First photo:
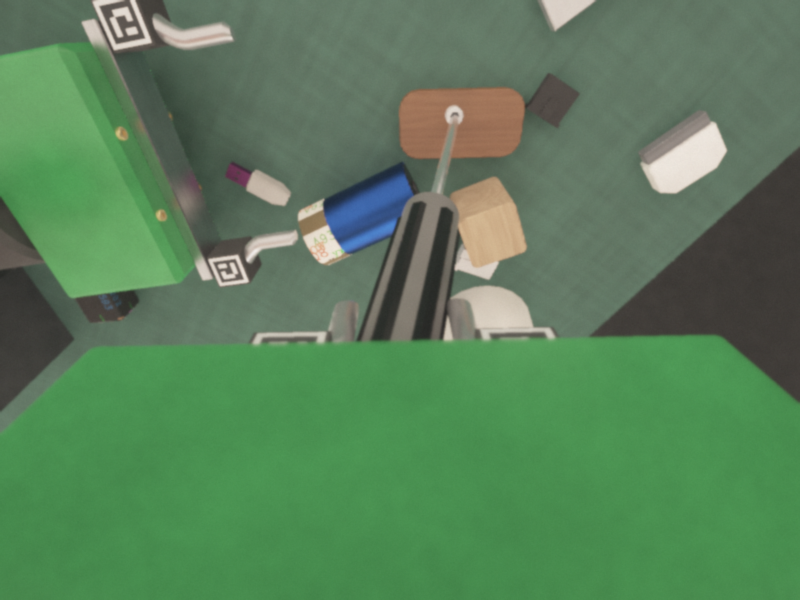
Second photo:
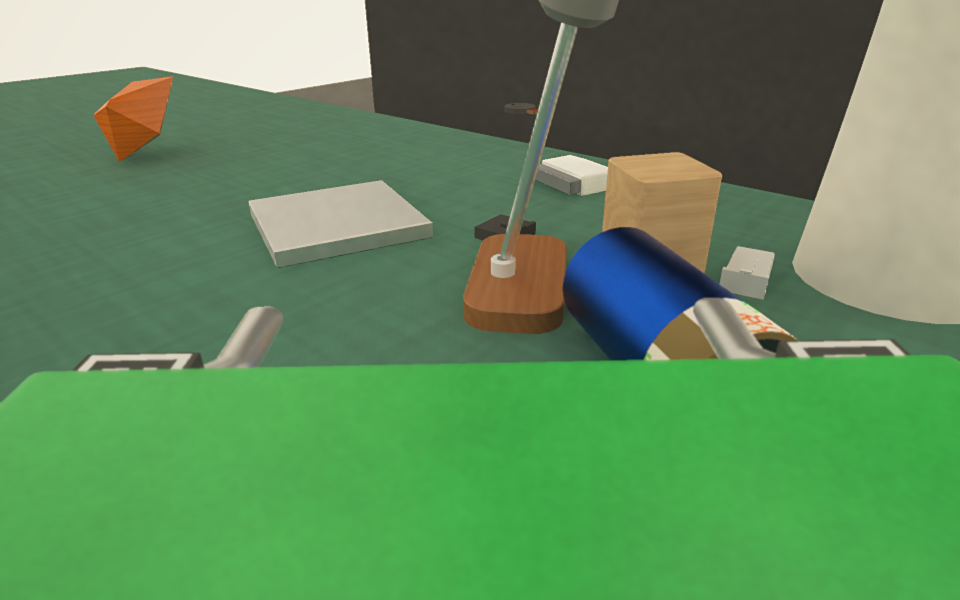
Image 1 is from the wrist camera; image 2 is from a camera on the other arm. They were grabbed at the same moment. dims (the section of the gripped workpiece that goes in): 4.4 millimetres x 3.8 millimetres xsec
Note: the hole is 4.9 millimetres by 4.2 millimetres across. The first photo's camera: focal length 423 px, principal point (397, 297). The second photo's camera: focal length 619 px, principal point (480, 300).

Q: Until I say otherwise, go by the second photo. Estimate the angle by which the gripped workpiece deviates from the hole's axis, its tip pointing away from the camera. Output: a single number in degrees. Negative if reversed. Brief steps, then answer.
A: If it were straight, the gripped workpiece would be seen about 66° from end-on
It's seen about 53° from end-on
Its back end leans 66 - 53 = 13° nearer to the camera, so its tip points further from the camera
Answer: 13

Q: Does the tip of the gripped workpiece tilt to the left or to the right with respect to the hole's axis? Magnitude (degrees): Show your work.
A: Tip at (506, 256)
50 mm back along its center line: (544, 118)
If it were straight, that would be at (507, 102)
The difference has a component of 35.6 px to the right
At about 3.47 px/mm, that's 35.6 / 3.47 = 10.3 mm
Its back end leans asin(10.3 / 50) = 12° that way, so its tip points to the left
Answer: left, 12°

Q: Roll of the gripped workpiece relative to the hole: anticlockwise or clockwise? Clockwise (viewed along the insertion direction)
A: clockwise

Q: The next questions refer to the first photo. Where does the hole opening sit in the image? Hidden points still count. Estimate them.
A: (454, 116)

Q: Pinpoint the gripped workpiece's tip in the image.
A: (455, 119)

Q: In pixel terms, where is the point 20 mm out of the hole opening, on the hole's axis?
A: (460, 124)

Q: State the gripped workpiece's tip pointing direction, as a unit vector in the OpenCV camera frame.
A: [0.20, -0.71, 0.68]

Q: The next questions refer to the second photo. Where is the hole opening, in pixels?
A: (503, 258)

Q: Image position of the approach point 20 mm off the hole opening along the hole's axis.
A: (503, 201)

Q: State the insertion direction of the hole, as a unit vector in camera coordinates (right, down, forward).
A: [0.01, 0.88, 0.48]

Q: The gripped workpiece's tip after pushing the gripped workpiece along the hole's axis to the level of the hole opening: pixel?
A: (506, 258)

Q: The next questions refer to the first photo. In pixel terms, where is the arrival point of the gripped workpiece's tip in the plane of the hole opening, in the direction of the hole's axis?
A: (454, 118)
